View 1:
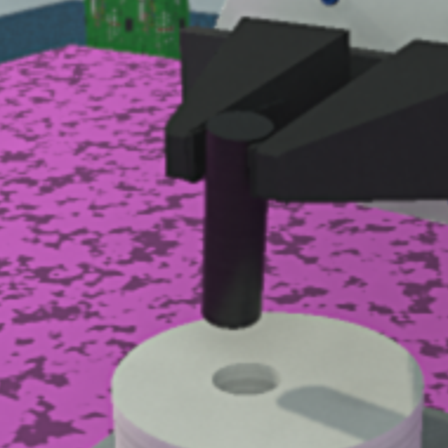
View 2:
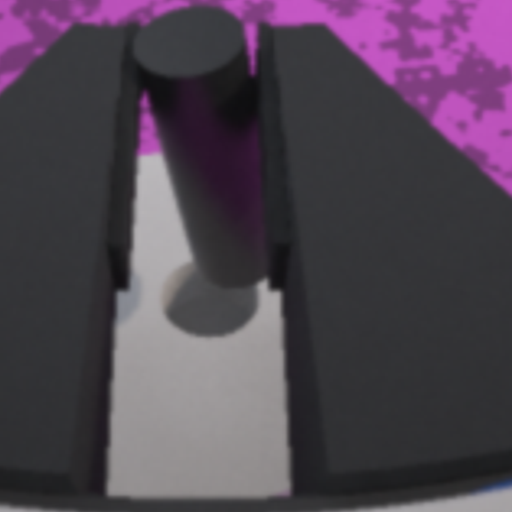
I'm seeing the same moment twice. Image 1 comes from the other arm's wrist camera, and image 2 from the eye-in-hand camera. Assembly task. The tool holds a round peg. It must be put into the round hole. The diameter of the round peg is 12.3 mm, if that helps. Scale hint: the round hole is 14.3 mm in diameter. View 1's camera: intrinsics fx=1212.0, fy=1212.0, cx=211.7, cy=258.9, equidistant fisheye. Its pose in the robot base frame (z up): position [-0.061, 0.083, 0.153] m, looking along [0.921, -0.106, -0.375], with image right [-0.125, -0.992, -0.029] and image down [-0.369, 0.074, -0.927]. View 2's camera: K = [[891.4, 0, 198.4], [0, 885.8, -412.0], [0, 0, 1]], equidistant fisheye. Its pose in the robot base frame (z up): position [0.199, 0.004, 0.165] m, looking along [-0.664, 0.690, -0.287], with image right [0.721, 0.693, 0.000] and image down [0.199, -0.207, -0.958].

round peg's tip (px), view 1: (231, 311)
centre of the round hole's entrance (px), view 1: (247, 378)
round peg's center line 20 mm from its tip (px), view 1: (235, 225)
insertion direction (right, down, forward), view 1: [0.03, 0.93, 0.37]
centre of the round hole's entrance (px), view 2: (209, 297)
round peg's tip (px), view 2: (238, 253)
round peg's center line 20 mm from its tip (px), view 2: (217, 163)
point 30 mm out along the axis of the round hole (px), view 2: (211, 191)
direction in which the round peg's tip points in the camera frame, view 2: [0.15, 0.97, 0.19]
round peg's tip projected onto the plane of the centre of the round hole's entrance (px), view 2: (235, 297)
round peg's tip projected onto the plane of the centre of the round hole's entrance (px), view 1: (232, 373)
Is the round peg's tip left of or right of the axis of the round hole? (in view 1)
left
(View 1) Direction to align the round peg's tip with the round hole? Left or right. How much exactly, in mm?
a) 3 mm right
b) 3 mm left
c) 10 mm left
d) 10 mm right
a
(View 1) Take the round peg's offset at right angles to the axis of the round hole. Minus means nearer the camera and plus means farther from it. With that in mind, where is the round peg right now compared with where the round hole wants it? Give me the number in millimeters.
+2 mm
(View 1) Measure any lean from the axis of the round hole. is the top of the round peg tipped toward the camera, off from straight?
yes
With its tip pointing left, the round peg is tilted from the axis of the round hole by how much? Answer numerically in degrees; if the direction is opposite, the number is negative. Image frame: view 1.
3.3
